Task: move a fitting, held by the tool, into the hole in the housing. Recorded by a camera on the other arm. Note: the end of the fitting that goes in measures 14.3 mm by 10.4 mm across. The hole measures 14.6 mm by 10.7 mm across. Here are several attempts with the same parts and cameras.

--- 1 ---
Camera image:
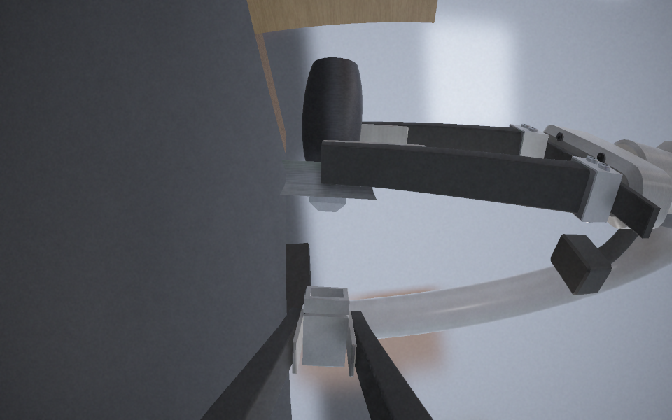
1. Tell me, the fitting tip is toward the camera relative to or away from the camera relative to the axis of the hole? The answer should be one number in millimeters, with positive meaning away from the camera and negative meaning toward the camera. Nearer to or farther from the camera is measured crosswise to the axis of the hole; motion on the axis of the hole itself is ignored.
-6.6
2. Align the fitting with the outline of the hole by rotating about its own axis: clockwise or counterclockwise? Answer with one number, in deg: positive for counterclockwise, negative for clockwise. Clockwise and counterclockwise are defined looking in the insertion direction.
-1.2
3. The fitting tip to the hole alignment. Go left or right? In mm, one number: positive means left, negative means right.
-1.7
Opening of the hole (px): (327, 292)
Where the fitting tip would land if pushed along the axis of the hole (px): (323, 297)

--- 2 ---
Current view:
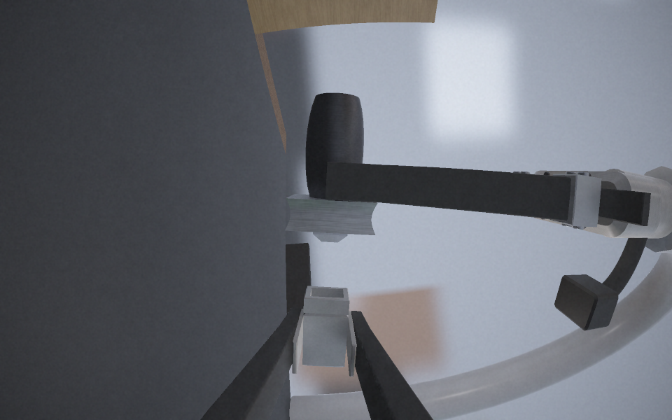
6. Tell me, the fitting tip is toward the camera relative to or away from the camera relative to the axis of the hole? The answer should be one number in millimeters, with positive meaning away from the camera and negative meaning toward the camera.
0.0
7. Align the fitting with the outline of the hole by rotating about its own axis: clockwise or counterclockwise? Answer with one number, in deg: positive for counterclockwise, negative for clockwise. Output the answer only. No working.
0.0
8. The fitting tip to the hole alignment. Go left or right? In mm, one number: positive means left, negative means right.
0.0
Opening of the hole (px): (327, 292)
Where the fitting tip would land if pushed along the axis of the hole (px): (327, 292)
